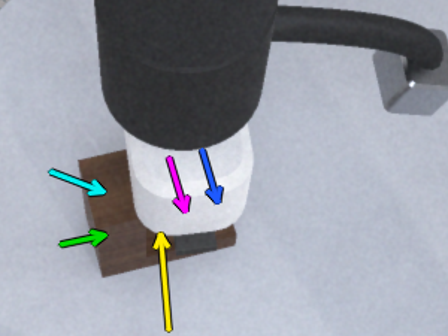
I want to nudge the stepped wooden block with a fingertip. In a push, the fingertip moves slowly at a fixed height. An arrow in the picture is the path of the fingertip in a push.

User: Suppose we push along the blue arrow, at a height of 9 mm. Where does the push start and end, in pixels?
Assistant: From [202, 150] to [217, 201]

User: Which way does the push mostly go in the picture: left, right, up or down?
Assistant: down

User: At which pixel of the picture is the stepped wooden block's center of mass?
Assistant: [135, 217]

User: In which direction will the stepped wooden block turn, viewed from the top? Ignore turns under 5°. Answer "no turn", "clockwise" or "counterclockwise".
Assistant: clockwise
